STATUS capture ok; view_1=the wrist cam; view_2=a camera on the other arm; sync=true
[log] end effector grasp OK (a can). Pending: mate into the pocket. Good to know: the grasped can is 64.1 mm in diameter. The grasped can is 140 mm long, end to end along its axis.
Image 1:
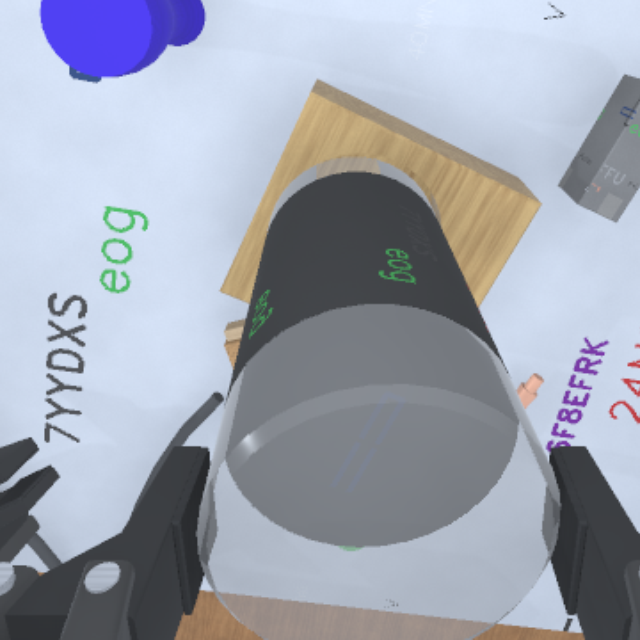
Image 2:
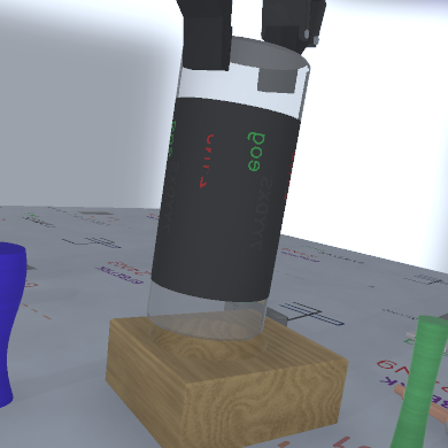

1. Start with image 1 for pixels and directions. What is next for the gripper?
Swing the can's back end 3° left, pivoting on its leading end. Move the can 2.9 mm right and 2.2 mm away from the camera. Then slide it straight in.
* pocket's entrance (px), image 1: (360, 232)
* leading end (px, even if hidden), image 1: (353, 235)
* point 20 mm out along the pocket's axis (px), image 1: (360, 252)
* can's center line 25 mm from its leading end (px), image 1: (355, 263)
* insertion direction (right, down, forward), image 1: [-0.03, -0.33, 0.94]
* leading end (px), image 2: (204, 322)
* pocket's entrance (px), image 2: (208, 337)
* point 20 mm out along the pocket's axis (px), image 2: (213, 302)
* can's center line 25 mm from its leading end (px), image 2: (211, 277)
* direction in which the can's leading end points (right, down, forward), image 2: [-0.17, 0.97, 0.19]
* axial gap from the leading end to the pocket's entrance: 9.0 mm
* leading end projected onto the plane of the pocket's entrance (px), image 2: (202, 337)
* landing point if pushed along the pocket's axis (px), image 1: (353, 227)
